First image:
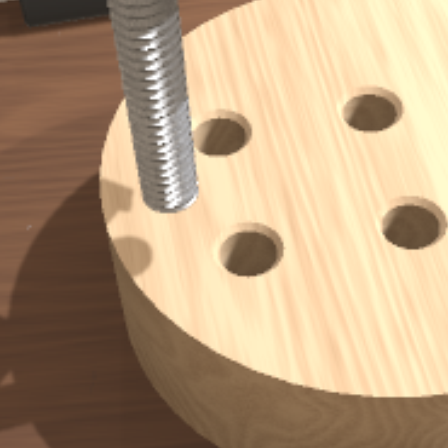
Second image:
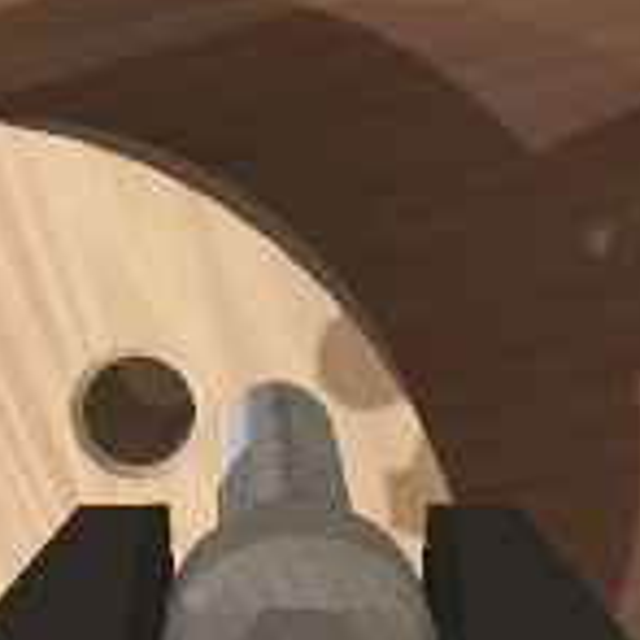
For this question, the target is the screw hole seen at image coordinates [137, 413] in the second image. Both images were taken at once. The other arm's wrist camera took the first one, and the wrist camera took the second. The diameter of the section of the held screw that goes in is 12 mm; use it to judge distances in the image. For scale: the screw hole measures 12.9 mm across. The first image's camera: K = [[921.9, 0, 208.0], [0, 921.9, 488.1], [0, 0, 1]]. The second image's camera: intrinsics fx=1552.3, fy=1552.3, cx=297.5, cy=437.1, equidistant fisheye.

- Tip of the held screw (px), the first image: [170, 194]
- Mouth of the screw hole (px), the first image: [247, 249]
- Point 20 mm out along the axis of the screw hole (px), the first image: [247, 179]
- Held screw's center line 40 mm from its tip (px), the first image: [144, 9]
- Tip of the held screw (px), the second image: [276, 435]
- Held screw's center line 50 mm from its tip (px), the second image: [294, 610]
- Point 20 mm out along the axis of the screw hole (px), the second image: [117, 452]
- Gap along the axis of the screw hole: 14.3 mm
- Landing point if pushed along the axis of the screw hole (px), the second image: [278, 408]
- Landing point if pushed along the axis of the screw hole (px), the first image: [175, 242]
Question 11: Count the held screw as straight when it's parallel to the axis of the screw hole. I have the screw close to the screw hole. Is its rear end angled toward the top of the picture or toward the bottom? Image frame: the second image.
Bottom
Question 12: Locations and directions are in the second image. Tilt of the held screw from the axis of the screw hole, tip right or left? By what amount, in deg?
Left, 2.2°
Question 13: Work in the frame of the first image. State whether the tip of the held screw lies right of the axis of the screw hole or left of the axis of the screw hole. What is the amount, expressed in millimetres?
Left, 15.6 mm
